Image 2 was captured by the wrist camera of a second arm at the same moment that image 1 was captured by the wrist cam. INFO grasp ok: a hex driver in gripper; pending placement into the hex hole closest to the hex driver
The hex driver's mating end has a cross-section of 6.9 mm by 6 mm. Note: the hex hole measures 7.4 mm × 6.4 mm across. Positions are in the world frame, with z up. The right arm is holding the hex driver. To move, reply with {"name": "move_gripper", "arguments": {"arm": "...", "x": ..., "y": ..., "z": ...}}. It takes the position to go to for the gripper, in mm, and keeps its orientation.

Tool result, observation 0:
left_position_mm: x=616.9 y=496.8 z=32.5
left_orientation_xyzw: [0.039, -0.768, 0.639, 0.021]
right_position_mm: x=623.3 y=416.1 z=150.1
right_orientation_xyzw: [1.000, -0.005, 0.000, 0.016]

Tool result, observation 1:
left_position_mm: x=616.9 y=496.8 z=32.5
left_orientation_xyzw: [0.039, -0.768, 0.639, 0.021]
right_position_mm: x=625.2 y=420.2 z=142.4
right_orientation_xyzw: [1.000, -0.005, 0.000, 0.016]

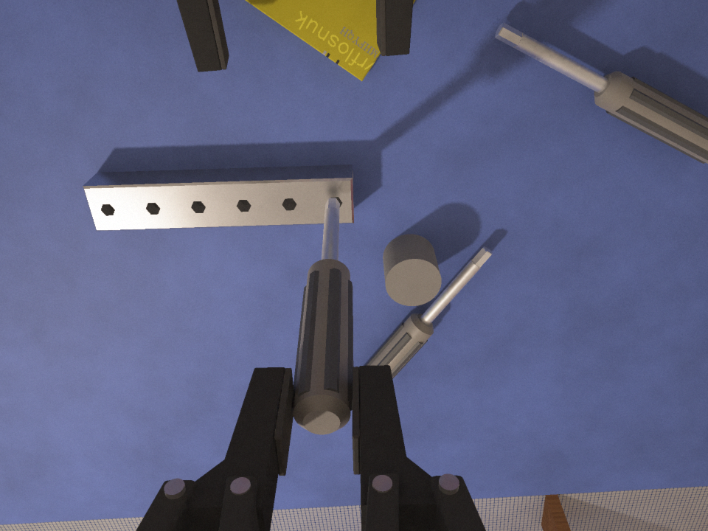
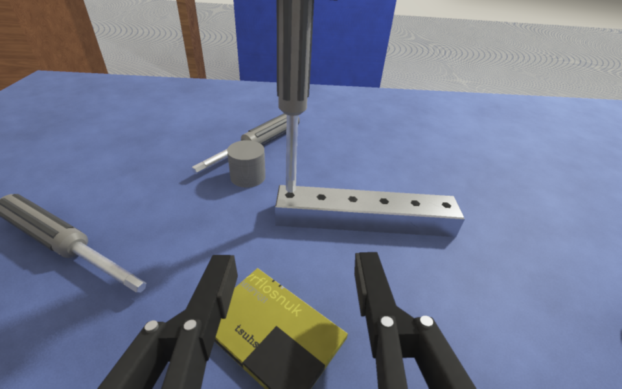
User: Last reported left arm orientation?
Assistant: [0.039, -0.768, 0.639, 0.021]
